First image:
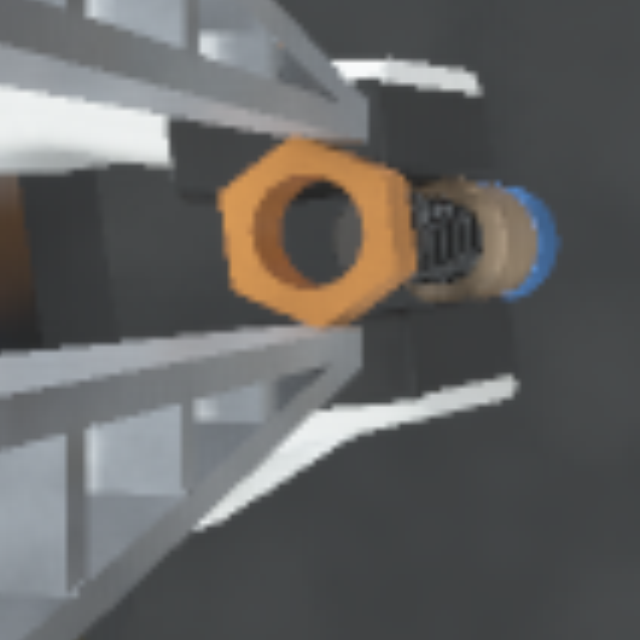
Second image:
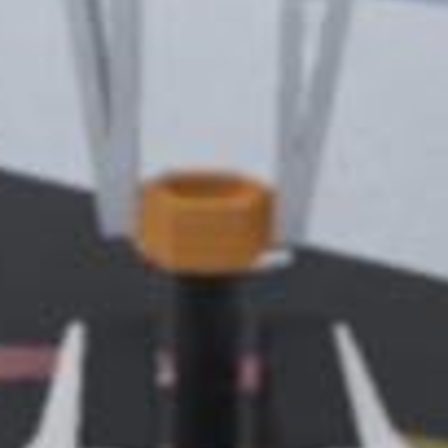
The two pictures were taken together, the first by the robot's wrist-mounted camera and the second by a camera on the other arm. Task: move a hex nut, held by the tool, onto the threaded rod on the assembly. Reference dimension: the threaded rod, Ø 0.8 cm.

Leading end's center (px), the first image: (333, 233)
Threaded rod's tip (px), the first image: (378, 238)
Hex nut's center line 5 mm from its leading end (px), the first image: (314, 232)
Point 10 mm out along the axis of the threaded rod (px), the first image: (342, 237)
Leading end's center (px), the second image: (203, 249)
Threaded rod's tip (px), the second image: (209, 260)
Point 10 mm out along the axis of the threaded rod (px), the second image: (210, 170)
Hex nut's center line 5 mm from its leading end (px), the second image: (204, 204)
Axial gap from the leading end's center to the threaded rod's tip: 2.2 mm
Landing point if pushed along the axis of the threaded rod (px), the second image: (203, 269)
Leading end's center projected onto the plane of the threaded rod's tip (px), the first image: (341, 233)
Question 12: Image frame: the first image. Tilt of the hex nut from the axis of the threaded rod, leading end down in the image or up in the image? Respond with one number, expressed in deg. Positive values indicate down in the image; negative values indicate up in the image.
0
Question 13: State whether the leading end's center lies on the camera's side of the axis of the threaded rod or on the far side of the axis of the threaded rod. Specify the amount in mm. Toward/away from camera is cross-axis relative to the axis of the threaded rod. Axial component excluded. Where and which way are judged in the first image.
Far side, 3.0 mm
